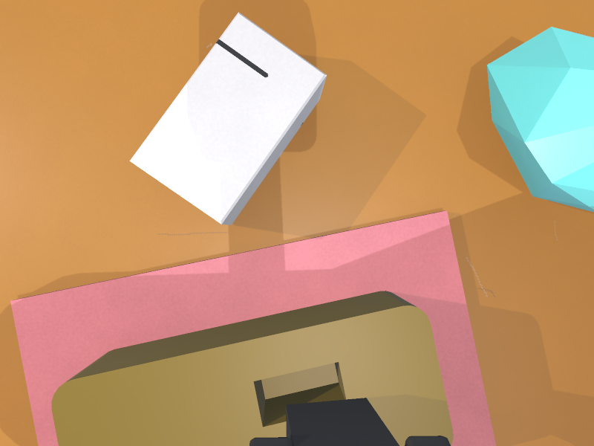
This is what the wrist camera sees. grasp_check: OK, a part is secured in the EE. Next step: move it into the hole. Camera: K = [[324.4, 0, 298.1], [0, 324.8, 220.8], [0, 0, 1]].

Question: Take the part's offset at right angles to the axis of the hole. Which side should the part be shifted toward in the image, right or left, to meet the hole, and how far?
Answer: Left, 5.0 mm
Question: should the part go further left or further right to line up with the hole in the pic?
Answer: further left
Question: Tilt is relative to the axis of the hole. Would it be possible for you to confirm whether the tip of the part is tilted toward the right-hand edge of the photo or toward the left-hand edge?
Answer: It is tilted toward the left-hand edge.
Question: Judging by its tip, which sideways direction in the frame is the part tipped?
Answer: Left
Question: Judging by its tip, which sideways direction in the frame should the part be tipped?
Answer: Right
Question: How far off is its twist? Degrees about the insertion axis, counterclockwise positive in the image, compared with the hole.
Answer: -11
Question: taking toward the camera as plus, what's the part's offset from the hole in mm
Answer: -3.9 mm
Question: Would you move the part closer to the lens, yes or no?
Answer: Yes
